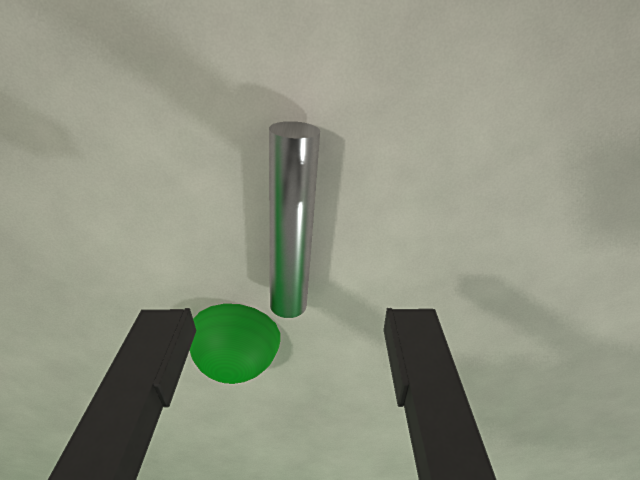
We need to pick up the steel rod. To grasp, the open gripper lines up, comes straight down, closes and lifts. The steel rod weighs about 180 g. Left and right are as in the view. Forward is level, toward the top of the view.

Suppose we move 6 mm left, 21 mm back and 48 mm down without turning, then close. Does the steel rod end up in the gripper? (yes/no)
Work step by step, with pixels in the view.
Open fingertips: (218, 272) and (352, 272)
Their height above the table: 7 mm
Way in: clear.
The fingers overlap it by 12 mm from their tips.
Width at the pads: 18 mm
Once gripped, the pads press on it about 5° from head-on.
Weight: about 180 g
Center of mass: (291, 231), 25 mm horizontally from the middle of where it's gripped
The pads can hold that.
Answer: yes

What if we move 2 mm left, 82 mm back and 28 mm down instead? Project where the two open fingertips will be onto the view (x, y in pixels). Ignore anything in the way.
(237, 387) and (357, 387)

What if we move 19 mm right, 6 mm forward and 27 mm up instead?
(232, 381) and (477, 381)

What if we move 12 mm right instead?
(229, 318) and (420, 318)

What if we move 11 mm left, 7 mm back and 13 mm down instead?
(177, 304) and (347, 304)
